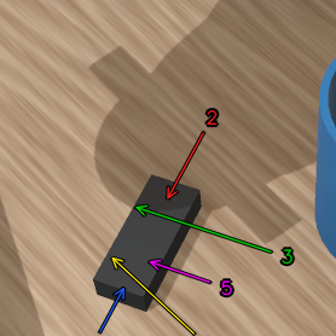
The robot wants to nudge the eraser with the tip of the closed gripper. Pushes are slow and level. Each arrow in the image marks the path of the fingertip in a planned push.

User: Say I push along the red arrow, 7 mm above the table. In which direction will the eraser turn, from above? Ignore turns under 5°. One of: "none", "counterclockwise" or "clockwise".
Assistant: none
